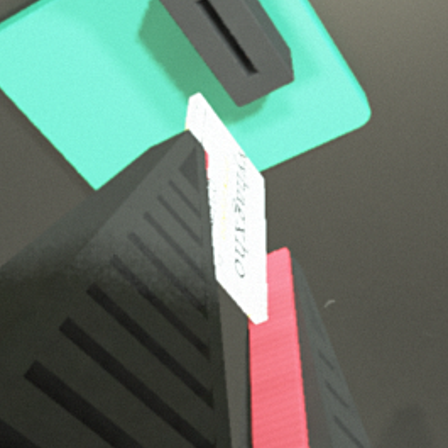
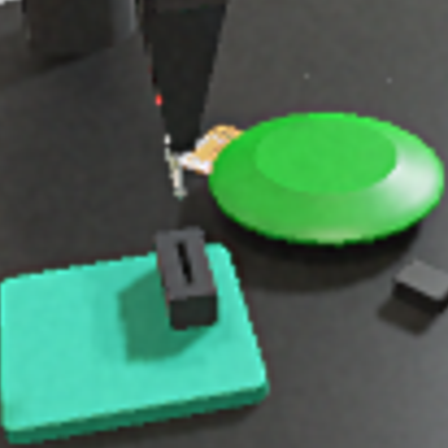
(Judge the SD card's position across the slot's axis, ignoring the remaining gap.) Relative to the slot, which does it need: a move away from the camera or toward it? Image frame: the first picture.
toward
